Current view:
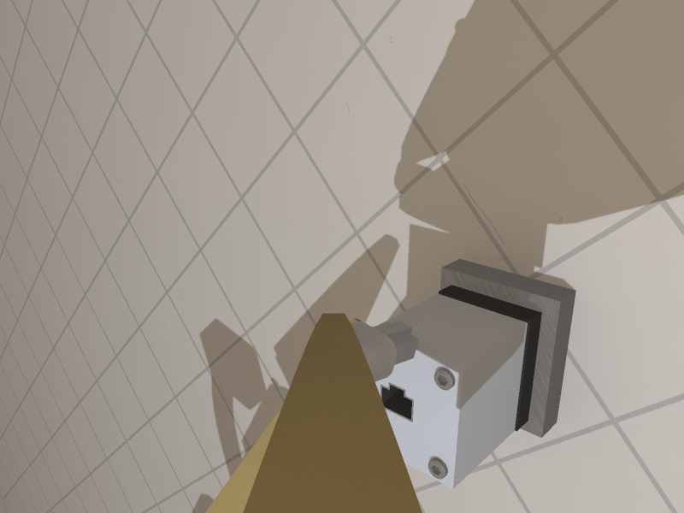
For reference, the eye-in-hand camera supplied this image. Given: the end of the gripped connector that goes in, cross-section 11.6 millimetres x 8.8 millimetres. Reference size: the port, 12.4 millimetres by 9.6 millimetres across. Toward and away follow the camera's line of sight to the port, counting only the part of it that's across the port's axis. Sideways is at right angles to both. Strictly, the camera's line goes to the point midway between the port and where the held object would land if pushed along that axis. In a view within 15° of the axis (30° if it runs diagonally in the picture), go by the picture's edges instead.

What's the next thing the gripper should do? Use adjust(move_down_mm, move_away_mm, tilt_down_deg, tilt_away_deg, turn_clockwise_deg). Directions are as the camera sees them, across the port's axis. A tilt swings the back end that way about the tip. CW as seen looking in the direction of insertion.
adjust(15.7, 21.3, 7, 7, -8)
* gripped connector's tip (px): (401, 339)
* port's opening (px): (396, 403)
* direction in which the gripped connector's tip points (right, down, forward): [0.66, -0.07, 0.75]
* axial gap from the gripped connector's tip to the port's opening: 4.0 mm
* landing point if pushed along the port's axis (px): (409, 335)
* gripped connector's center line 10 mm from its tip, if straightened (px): (381, 351)
